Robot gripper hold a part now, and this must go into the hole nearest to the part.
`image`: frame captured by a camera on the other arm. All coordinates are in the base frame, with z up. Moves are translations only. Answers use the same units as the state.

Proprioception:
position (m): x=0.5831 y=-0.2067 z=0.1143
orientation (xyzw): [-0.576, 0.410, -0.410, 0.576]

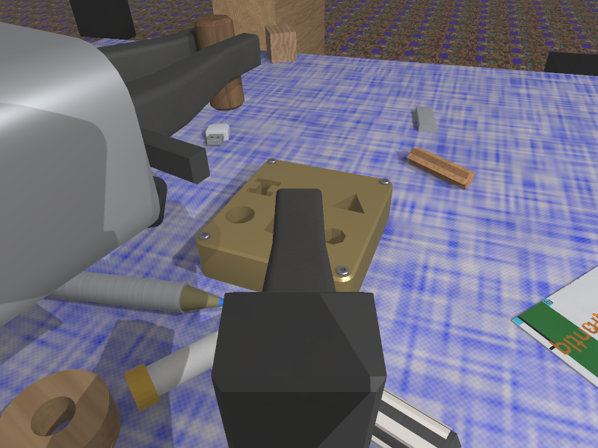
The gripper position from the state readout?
x=0.5831 y=-0.2067 z=0.1143

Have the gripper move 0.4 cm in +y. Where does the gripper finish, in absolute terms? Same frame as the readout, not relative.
x=0.5831 y=-0.2027 z=0.1143

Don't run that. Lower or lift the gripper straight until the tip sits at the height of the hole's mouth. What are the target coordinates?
x=0.5831 y=-0.2067 z=0.0506
